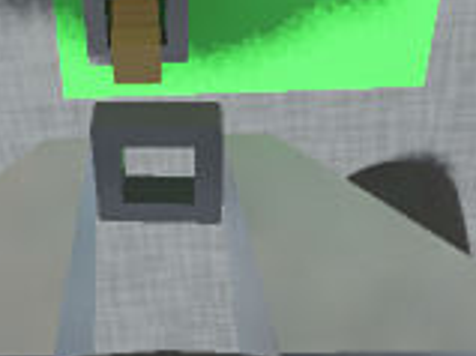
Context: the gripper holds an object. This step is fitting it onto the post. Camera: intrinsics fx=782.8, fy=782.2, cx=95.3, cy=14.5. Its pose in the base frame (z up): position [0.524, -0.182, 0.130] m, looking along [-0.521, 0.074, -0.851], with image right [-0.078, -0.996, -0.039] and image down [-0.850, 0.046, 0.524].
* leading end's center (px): (159, 149)
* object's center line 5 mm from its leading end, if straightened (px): (160, 172)

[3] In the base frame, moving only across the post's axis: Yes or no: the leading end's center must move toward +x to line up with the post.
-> yes
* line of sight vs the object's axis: 41°

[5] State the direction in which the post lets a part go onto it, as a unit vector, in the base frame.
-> [0.00, 0.00, -1.00]
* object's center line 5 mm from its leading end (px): (157, 171)

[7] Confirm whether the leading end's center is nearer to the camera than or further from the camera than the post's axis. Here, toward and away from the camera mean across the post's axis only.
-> further
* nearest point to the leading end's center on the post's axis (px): (137, 122)

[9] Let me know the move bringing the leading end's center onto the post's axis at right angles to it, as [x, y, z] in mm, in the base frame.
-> [5.5, 3.1, 0.0]

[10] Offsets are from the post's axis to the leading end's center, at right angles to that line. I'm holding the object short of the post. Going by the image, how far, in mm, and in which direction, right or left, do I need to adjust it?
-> 3.2 mm, left

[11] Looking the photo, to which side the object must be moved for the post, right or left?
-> Left

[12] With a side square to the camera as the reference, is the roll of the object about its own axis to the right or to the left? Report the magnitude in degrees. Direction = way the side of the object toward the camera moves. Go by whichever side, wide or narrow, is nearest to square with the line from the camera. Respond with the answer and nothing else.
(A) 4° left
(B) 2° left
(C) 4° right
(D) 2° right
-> A
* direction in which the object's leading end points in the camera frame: [0.11, -0.52, 0.85]
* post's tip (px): (136, 65)
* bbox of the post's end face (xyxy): [110, 44, 161, 85]
